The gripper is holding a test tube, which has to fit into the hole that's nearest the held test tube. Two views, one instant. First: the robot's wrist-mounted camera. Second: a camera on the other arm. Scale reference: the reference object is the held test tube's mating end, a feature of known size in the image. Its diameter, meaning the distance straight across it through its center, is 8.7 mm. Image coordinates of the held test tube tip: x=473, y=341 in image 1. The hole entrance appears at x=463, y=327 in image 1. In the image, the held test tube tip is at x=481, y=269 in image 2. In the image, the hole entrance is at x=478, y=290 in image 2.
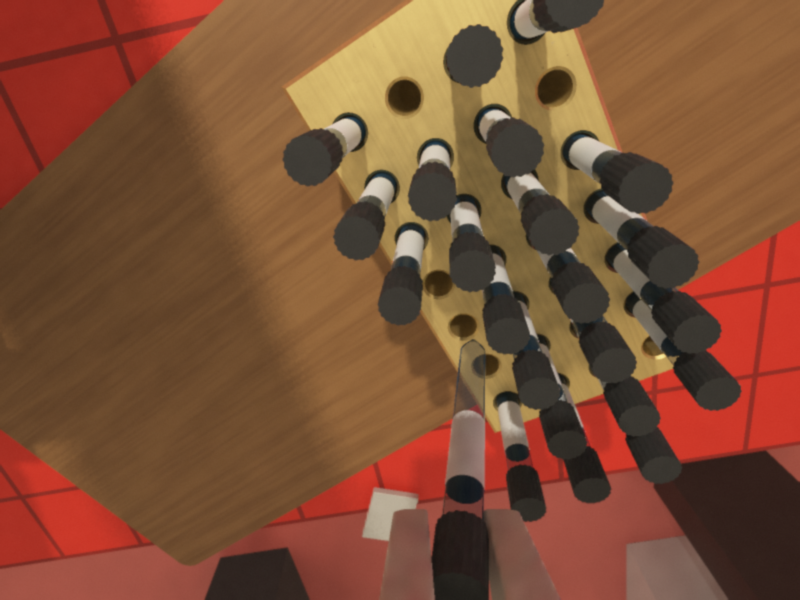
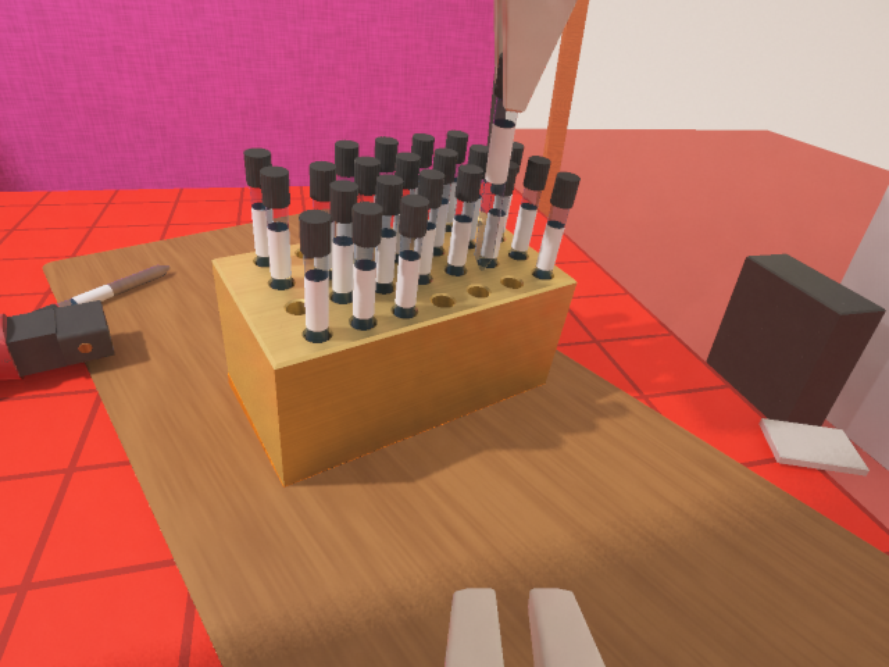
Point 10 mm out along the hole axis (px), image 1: x=464, y=341
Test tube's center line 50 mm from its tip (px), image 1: x=467, y=433
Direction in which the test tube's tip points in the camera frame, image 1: [0.17, -0.40, 0.90]
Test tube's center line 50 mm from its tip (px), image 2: x=497, y=169
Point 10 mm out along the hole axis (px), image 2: x=482, y=272
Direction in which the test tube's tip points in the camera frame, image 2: [-0.08, 0.73, 0.68]
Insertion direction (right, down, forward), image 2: [-0.12, 0.79, 0.61]
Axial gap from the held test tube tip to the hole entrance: 9.9 mm
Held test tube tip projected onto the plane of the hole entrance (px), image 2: x=478, y=287
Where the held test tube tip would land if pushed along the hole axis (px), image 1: x=471, y=327

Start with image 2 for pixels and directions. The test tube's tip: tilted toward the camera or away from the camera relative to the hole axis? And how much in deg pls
Away, 6°

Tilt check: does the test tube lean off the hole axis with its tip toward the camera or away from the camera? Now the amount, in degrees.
Away, 6°

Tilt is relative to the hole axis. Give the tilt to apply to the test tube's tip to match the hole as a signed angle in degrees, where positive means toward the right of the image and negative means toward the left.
-2°

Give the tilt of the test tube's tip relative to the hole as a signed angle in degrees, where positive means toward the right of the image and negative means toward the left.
+2°

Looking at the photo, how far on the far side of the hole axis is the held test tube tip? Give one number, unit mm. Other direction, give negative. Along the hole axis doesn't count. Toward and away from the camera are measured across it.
3.1

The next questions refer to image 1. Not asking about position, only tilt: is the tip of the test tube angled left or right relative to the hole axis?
Right

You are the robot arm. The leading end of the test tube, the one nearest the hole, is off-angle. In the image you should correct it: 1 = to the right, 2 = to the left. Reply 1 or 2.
2
